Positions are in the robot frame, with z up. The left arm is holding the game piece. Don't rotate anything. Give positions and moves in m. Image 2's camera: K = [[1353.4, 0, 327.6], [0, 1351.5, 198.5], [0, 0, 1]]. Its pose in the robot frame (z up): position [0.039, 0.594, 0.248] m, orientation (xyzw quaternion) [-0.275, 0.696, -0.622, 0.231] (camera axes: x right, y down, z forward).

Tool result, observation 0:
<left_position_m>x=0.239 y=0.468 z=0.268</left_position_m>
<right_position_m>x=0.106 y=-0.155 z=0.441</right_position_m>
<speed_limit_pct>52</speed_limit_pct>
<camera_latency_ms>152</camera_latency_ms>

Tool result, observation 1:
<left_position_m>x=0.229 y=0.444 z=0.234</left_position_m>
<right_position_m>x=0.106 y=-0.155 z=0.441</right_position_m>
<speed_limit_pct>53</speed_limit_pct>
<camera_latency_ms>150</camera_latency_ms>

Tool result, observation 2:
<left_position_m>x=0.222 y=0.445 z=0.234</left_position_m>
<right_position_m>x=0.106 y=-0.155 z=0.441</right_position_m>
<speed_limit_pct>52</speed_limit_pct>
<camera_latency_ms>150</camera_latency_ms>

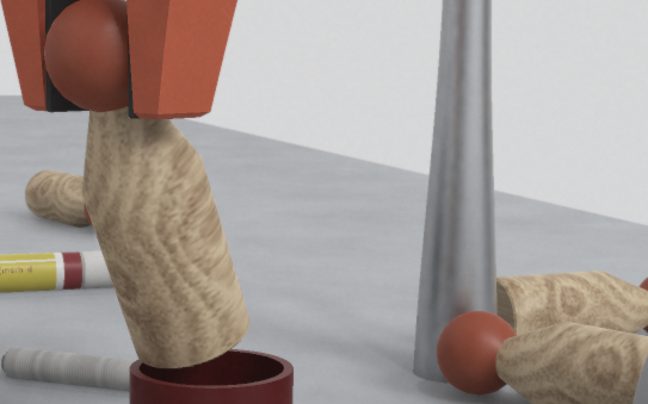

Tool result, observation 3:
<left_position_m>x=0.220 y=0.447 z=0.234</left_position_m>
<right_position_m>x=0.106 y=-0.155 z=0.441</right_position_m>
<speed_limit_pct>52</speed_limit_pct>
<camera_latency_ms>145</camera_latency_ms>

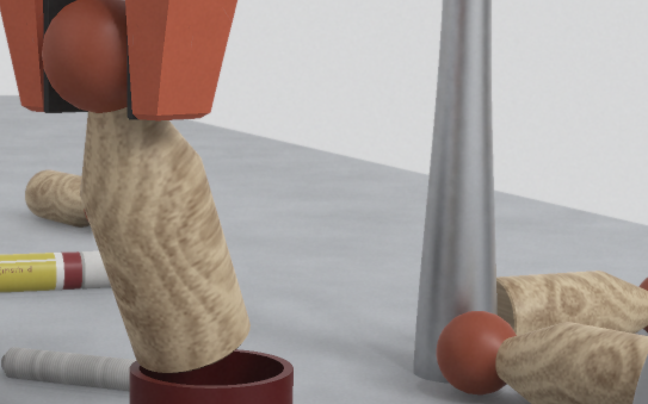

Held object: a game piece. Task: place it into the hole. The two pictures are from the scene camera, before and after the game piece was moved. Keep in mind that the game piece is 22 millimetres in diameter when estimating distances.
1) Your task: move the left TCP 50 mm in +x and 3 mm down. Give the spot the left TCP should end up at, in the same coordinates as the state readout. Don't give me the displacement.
x=0.270 y=0.447 z=0.231

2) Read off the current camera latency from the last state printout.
145 ms

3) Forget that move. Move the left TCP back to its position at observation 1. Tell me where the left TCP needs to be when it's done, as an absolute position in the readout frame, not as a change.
x=0.229 y=0.444 z=0.234
